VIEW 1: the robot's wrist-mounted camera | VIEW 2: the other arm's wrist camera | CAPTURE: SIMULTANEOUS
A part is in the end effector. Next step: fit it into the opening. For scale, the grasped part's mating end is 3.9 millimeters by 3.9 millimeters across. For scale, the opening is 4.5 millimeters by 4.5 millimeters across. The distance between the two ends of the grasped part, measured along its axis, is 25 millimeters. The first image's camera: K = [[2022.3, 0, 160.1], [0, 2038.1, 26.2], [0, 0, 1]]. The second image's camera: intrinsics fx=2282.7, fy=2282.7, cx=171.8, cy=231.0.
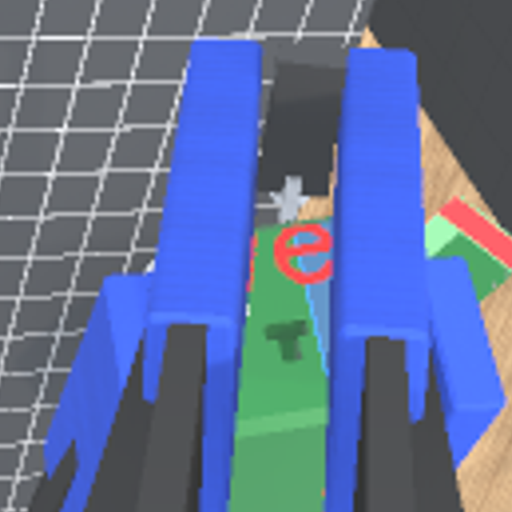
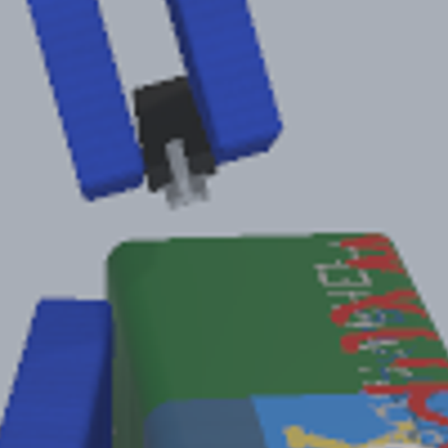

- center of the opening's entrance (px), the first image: (288, 341)
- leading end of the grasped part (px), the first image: (288, 208)
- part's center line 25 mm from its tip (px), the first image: (312, 56)
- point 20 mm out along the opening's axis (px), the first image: (299, 248)
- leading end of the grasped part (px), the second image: (186, 192)
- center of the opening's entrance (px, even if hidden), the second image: (249, 329)
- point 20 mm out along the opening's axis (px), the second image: (214, 226)
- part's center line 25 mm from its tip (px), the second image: (161, 92)
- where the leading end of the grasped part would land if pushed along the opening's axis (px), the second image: (231, 331)
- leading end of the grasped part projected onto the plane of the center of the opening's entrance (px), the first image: (274, 342)

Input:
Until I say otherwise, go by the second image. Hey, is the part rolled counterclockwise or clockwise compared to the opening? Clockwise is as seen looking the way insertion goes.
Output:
clockwise

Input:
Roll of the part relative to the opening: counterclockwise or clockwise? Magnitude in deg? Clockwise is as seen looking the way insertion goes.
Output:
clockwise, 16 degrees

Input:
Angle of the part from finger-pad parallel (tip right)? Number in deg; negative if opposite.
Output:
-3

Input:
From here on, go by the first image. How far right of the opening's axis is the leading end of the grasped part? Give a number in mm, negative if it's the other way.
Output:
-1.5

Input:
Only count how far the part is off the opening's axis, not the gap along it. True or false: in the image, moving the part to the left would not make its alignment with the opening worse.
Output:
False
